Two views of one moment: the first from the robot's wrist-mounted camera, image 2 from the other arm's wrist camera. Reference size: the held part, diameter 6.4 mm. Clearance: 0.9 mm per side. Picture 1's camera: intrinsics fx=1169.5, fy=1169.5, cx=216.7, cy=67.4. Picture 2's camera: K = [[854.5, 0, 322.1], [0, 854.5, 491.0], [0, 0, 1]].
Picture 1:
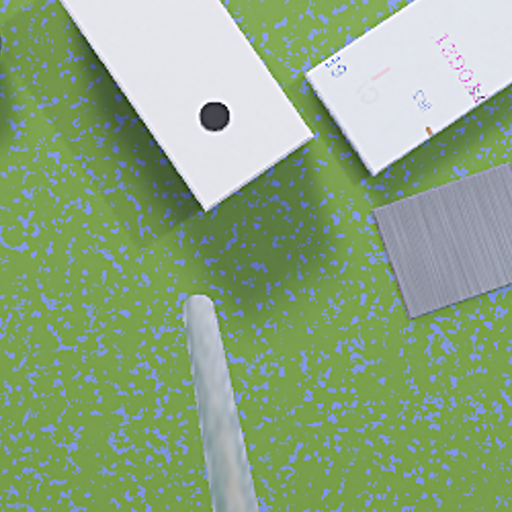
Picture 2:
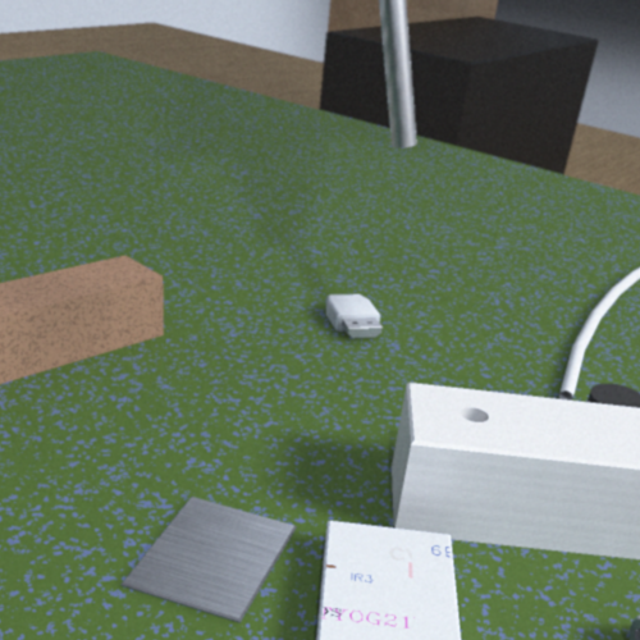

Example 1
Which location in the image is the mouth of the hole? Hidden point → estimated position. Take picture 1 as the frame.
(214, 116)
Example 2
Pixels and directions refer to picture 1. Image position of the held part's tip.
(198, 309)
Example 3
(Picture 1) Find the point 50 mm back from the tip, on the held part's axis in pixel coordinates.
(221, 436)
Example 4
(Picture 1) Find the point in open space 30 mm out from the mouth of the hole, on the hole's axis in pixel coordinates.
(214, 118)
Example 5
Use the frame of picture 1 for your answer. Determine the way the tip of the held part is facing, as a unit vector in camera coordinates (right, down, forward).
[-0.09, -0.19, 0.98]
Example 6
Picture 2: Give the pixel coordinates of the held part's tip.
(404, 145)
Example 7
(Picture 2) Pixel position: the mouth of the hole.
(474, 414)
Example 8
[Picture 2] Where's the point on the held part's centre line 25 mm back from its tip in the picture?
(395, 37)
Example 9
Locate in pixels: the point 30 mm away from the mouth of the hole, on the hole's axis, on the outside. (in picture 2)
(498, 315)
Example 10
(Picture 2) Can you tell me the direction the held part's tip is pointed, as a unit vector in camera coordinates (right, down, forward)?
[0.14, 0.84, 0.53]
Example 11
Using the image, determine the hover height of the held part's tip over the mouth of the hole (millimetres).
63.5 mm
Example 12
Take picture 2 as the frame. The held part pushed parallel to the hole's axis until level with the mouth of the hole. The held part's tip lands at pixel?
(371, 364)
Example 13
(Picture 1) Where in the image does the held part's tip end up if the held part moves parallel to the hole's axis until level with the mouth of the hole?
(202, 265)
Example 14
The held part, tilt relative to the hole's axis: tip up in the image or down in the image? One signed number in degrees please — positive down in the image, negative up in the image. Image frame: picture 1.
-13
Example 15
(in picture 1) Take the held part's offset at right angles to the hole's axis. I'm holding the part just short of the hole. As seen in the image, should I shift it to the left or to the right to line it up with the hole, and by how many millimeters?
To the right, 3.1 mm
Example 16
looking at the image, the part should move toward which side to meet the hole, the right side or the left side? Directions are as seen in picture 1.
the right side
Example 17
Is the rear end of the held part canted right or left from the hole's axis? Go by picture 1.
Right
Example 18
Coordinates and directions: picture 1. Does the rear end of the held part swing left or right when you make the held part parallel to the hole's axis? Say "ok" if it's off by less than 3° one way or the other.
Left
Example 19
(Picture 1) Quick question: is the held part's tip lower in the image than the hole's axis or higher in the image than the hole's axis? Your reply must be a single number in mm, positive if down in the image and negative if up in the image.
37.5
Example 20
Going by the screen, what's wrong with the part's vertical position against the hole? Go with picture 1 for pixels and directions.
It's low
